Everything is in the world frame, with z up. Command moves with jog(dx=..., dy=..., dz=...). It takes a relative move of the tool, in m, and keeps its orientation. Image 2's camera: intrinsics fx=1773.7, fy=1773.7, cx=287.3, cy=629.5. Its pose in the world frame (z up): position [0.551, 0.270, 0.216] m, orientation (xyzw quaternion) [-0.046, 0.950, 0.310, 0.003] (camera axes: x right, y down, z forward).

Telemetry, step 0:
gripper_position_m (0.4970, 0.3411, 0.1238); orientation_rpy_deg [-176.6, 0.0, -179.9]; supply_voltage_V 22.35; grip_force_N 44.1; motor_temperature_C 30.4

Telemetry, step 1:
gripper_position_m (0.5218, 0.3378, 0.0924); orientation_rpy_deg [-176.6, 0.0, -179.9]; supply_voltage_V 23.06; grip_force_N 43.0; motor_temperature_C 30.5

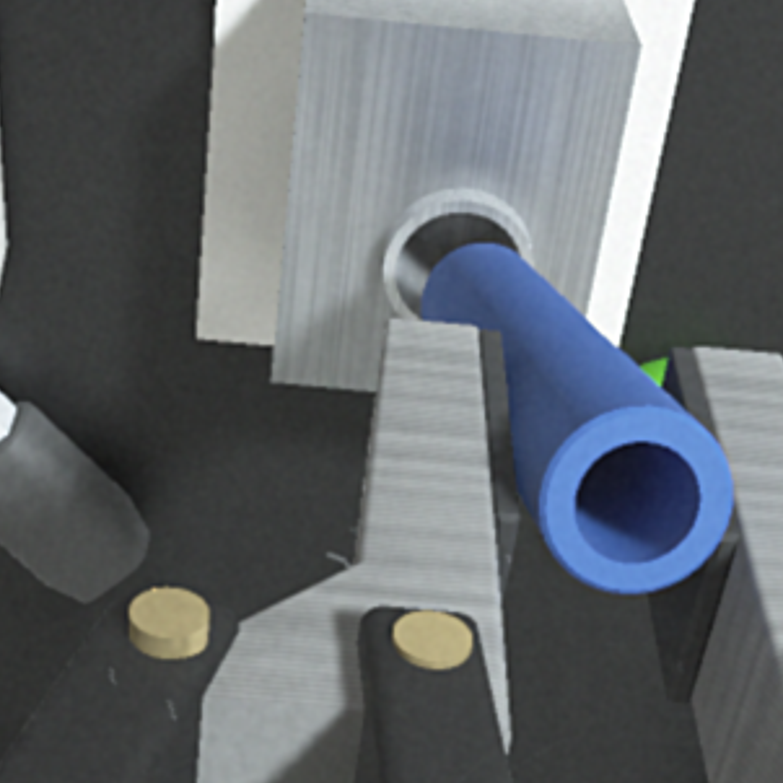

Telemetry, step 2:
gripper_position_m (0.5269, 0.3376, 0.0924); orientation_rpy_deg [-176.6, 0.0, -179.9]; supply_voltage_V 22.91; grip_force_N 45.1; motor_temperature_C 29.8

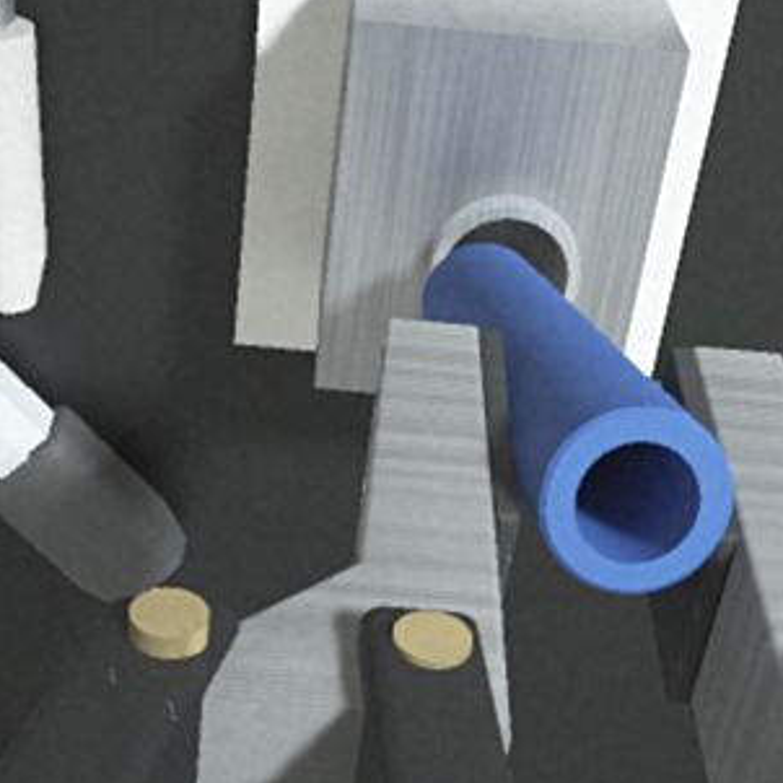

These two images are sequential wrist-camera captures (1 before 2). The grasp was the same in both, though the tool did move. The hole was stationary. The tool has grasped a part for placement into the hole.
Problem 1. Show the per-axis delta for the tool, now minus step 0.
(0.0299, -0.0035, -0.0314)
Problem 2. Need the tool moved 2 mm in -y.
jog(dx=0.0000, dy=-0.0020, dz=0.0000)
